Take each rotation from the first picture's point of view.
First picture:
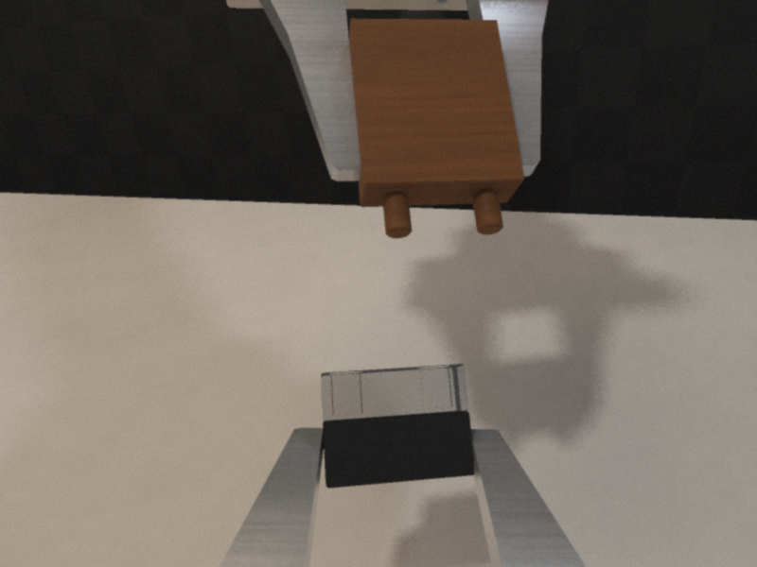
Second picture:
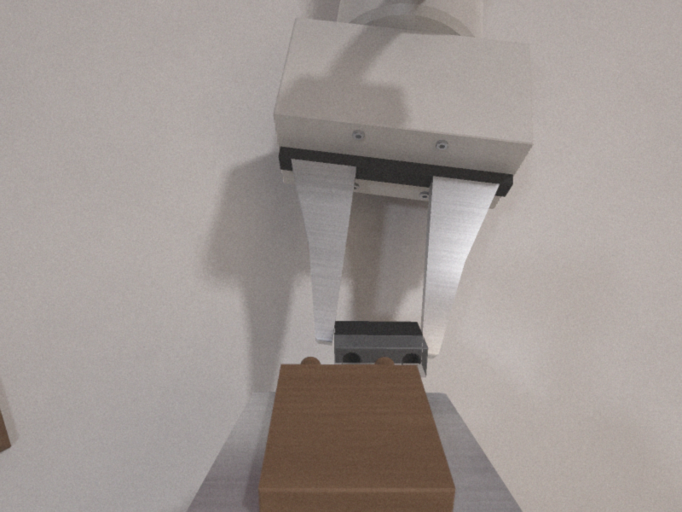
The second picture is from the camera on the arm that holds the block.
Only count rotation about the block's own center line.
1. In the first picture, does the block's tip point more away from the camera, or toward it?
Toward
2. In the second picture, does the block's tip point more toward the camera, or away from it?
Away
